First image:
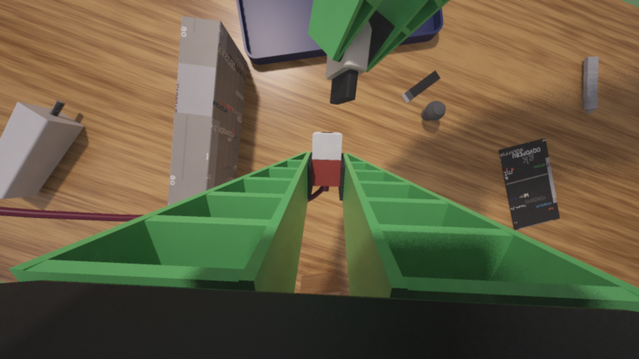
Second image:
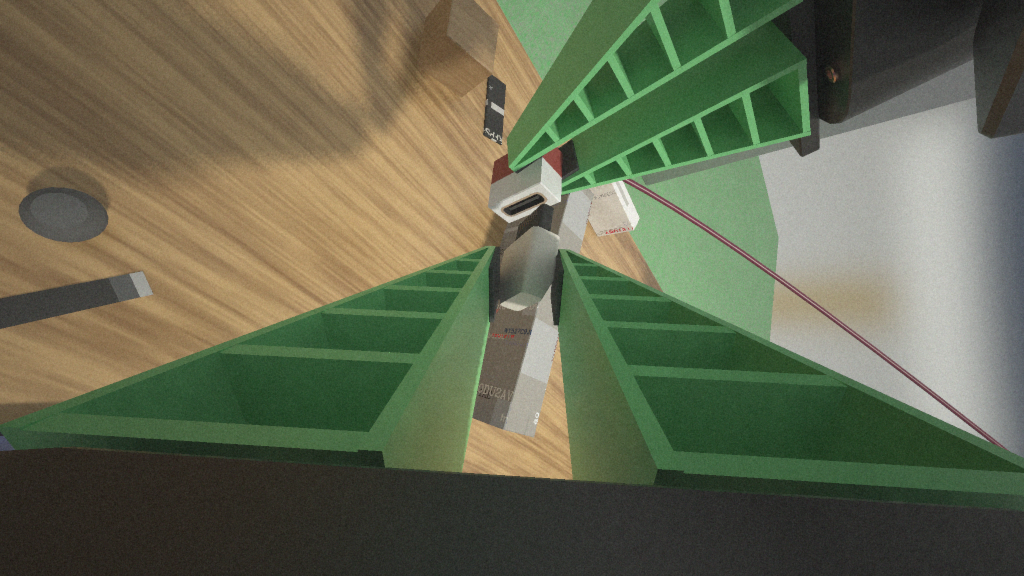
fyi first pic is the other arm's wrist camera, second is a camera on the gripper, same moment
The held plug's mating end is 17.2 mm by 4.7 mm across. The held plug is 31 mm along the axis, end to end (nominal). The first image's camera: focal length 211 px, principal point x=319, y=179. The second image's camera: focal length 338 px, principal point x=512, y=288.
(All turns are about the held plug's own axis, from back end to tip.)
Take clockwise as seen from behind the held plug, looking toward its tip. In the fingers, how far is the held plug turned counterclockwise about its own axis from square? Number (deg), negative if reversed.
-28.9
